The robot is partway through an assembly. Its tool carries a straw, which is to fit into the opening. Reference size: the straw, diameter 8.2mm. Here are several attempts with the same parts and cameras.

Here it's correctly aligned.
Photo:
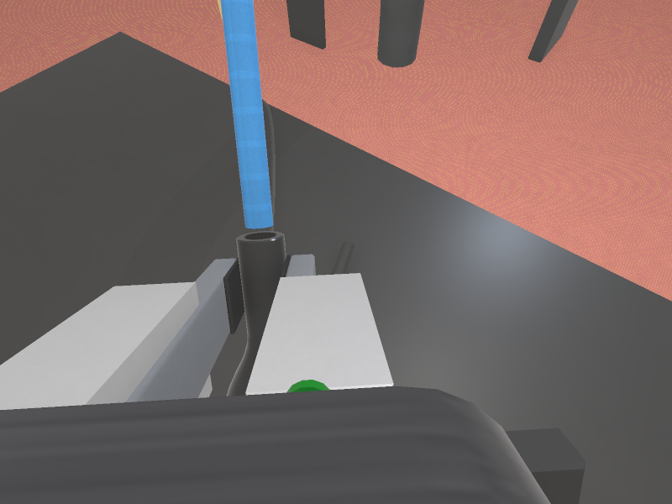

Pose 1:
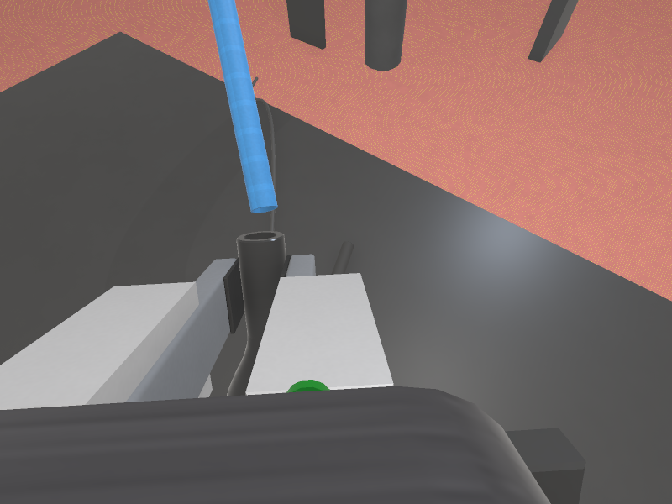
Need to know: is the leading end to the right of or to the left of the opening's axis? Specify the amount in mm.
2.0 mm right
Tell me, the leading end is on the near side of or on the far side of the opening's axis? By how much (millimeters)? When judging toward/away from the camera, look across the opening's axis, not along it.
3.5 mm to the far side
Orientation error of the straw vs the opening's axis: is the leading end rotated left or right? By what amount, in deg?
5.9 degrees right
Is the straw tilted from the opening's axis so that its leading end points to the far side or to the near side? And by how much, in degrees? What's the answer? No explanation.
20.0 degrees to the near side
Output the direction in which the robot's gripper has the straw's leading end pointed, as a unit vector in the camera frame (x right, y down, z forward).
[0.21, 0.98, -0.06]

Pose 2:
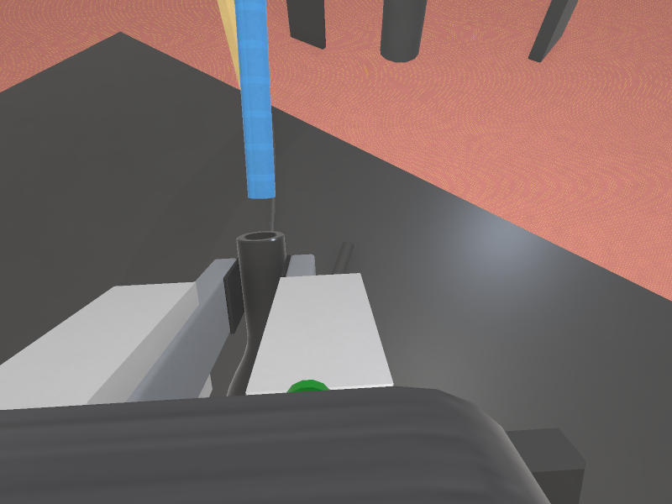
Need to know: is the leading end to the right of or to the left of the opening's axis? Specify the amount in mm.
1.5 mm right
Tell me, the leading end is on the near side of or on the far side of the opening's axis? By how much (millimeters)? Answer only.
4.0 mm to the far side
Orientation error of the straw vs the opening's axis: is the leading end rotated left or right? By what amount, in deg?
2.1 degrees left
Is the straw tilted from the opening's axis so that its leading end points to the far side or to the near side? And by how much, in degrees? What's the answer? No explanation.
1.3 degrees to the far side
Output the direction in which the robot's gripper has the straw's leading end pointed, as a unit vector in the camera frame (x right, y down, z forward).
[0.00, 0.96, 0.28]

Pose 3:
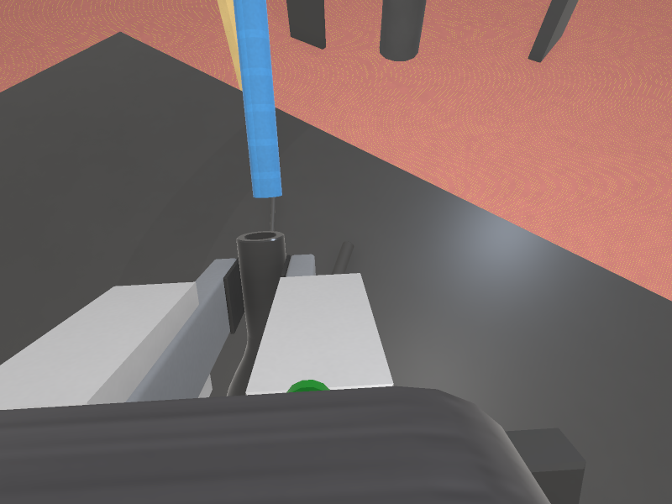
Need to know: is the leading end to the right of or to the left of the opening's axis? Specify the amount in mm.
3.2 mm right
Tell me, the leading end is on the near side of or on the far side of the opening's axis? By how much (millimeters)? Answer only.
2.5 mm to the near side
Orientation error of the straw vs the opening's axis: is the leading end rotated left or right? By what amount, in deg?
0.0 degrees
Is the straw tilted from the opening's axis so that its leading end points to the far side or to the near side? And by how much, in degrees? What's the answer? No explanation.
0.0 degrees
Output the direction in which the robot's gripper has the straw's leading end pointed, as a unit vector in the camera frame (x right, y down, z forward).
[0.05, 0.96, 0.26]

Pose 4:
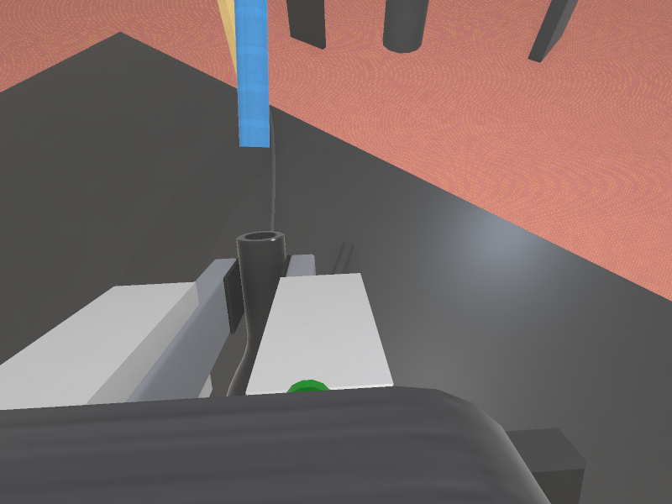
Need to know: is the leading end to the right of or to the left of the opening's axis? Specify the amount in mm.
0.9 mm right
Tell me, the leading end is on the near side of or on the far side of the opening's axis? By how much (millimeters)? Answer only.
2.4 mm to the near side
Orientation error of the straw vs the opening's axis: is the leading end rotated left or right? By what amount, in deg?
4.1 degrees left
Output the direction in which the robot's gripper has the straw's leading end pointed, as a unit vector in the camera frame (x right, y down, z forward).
[-0.03, 0.97, 0.26]

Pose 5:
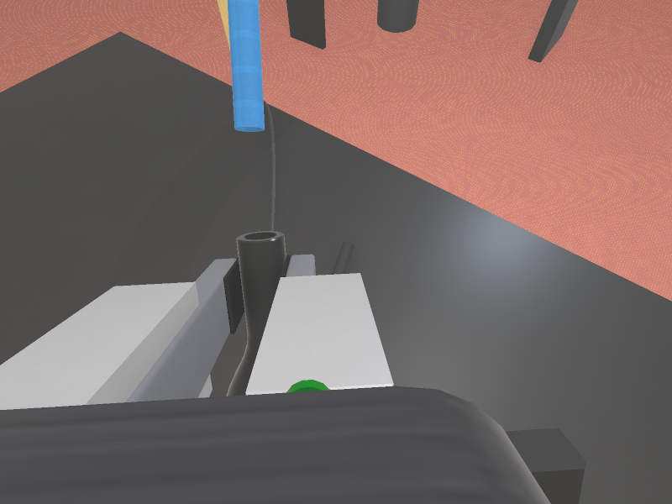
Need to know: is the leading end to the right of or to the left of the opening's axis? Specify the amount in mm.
0.0 mm
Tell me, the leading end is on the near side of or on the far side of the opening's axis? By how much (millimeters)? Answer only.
0.4 mm to the far side
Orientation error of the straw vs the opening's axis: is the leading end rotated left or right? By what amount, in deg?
2.8 degrees left
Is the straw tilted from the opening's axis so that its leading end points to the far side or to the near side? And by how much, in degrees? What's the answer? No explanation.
6.4 degrees to the near side
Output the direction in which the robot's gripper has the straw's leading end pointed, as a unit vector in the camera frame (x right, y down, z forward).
[0.02, 0.99, 0.15]

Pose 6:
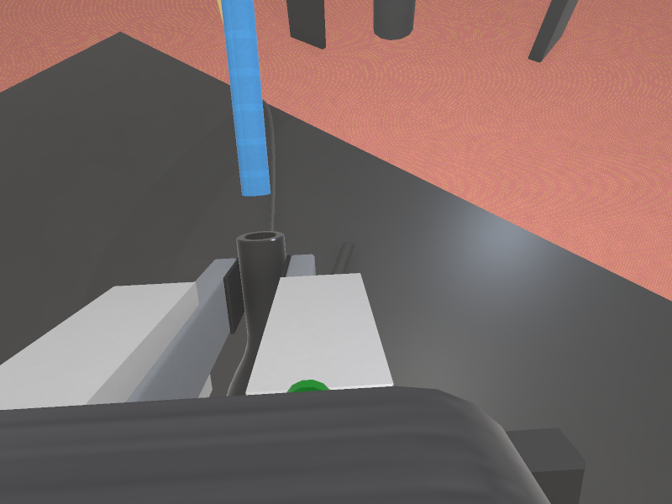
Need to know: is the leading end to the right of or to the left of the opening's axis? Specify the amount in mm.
0.0 mm
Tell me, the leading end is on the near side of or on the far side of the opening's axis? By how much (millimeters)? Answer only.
0.0 mm
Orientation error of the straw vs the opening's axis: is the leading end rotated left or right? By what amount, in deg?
0.1 degrees left
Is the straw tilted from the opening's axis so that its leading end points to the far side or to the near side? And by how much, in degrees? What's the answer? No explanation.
0.4 degrees to the far side
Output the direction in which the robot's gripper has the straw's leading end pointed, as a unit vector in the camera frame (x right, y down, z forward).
[0.04, 0.96, 0.27]

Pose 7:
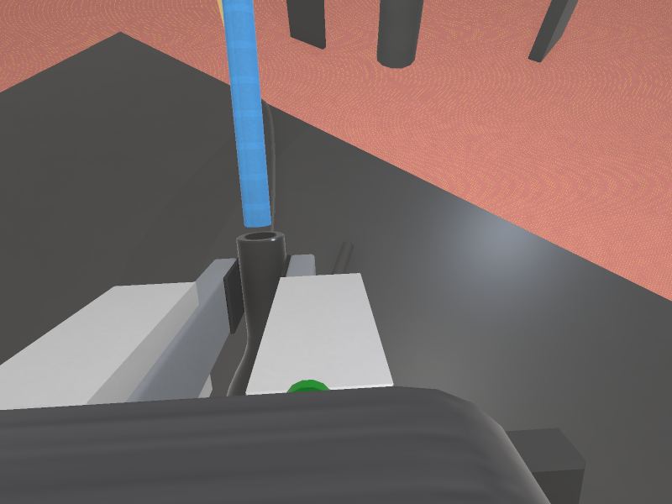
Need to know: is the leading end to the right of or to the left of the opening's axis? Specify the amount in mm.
0.4 mm left
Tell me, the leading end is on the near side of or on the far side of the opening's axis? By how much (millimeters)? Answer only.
4.5 mm to the far side
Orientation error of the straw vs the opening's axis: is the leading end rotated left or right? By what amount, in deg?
0.5 degrees left
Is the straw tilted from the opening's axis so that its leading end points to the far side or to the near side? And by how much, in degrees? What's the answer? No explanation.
0.5 degrees to the near side
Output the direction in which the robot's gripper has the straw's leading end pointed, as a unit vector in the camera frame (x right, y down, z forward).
[0.04, 0.97, 0.25]
